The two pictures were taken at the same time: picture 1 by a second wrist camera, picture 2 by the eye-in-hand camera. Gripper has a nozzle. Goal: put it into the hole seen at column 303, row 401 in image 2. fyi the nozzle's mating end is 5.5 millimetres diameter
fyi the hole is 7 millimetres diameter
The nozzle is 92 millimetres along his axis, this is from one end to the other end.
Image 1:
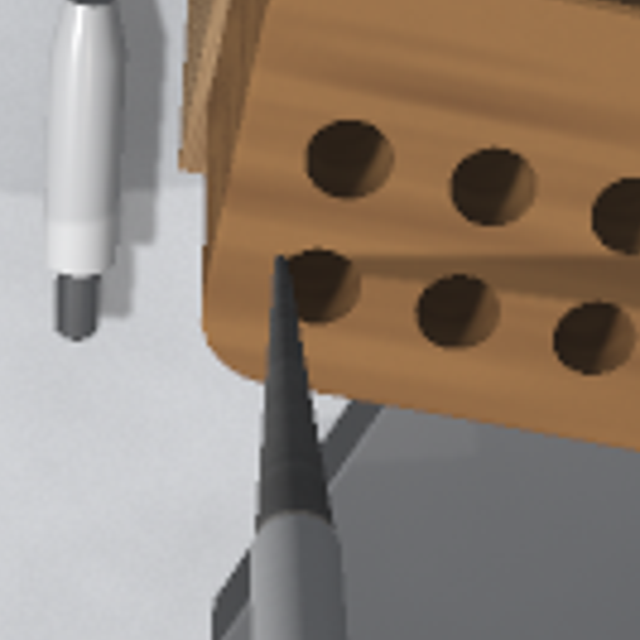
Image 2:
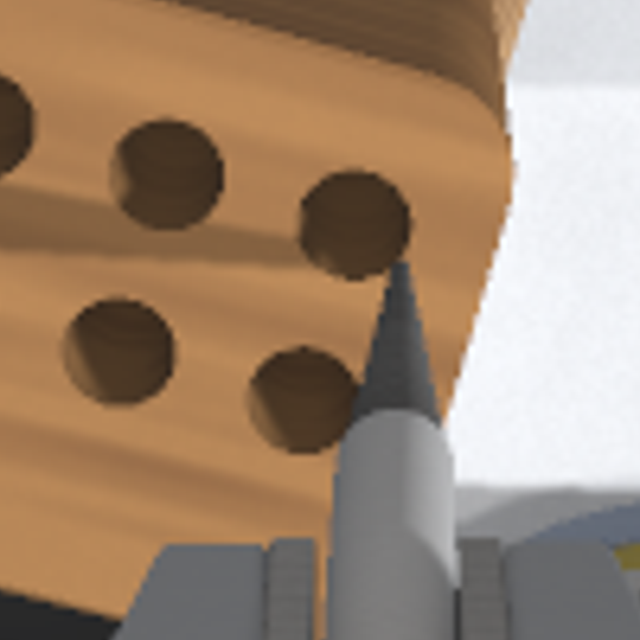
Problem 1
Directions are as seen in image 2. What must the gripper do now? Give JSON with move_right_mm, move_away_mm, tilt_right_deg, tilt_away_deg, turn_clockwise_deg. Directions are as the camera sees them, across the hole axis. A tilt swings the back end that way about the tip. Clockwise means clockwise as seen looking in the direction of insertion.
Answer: {"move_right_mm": -5.7, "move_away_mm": 8.8, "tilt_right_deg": 1, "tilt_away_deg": 2, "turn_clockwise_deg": 0}
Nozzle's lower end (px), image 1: [280, 261]
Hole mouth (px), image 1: [349, 159]
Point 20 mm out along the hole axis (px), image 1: [359, 281]
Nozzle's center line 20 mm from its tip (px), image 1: [287, 396]
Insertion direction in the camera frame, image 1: [0.02, -0.63, 0.77]
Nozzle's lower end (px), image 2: [400, 267]
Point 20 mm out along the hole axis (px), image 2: [296, 514]
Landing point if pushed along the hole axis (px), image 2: [400, 267]
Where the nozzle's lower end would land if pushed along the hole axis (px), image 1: [280, 260]

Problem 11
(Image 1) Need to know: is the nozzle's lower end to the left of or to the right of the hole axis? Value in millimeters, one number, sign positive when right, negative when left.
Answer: -6

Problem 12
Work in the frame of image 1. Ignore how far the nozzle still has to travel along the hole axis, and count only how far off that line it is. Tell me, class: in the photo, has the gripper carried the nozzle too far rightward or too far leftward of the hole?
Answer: It has carried it too far leftward.
